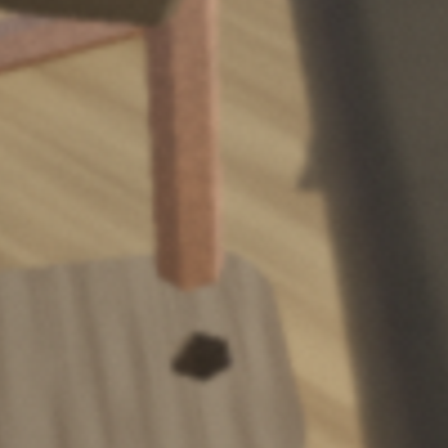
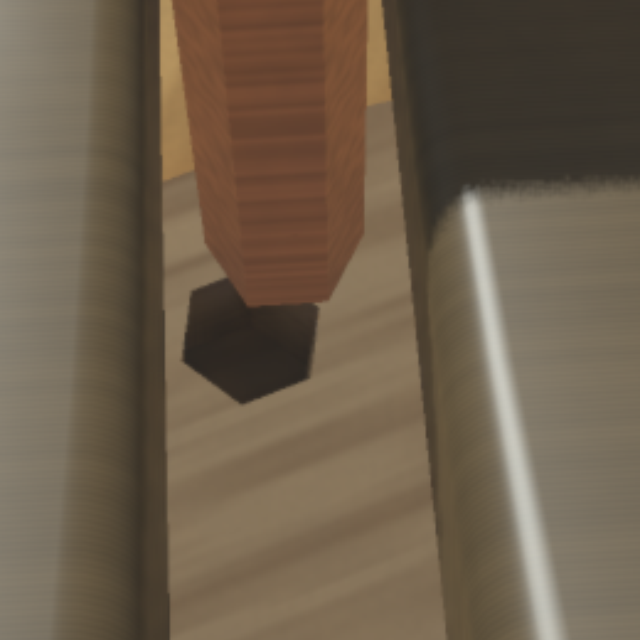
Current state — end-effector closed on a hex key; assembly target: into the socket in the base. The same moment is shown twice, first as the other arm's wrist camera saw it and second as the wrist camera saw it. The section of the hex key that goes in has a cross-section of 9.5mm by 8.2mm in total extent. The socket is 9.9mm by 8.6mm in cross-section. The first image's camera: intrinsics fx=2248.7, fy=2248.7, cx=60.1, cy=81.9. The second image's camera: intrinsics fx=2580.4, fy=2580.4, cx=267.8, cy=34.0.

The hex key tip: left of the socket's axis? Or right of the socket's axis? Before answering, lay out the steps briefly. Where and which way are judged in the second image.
Bottom at [284, 242], socket at [250, 334]
Gap along the axis ≈ 17.6 mm
Pushed straight in, it lands at [266, 346]
Its miss has a component of 17.4 px right
Scale that way ≈ 15.21 px/mm
Offset = 17.4 / 15.21 = 1.1 mm
Answer: Right
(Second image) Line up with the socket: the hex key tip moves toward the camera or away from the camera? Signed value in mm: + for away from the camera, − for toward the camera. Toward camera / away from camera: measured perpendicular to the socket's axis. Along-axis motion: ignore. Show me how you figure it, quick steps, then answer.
The second image: bottom at [284, 242], socket at [250, 334]
The first image: bottom at [189, 271], socket at [200, 356]
Let g be the gap along the axis, d the offset away from the second image's camera, and s the offset to the right in the second image
s ≈ 1.1 mm
In the second image it looks 5.7 mm out along the axis: 0.36 g + 0.93 d - 0.01 s = 5.7
In the first image it looks 11.2 mm out along the axis: 0.67 g - 0.31 d - 0.68 s = 11.2
Solving: g = 17.5 mm, d = -0.6 mm
Answer: +0.6
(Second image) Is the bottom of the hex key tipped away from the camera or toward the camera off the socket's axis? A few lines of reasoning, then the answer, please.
If it were straight, the hex key would be seen about 23° from end-on
It's seen about 21° from end-on
Its back end leans 23 - 21 = 2° toward the camera, so its bottom points away from the camera
Answer: Away
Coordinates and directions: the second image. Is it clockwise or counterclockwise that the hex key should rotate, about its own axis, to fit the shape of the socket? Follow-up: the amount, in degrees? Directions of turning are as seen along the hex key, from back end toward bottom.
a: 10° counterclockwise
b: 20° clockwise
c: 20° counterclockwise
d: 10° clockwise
c
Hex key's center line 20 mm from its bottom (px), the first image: [185, 153]
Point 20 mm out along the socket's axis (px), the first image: [197, 255]
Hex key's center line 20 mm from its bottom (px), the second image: [276, 106]
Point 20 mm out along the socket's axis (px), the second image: [269, 213]
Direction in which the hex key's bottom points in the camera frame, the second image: [0.03, 0.43, 0.90]
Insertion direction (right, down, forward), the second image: [-0.06, 0.46, 0.89]
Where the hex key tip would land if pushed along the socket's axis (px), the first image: [192, 360]
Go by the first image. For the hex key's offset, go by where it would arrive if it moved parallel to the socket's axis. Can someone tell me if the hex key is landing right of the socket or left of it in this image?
It's landing left of it.
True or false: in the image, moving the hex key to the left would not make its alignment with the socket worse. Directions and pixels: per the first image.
False
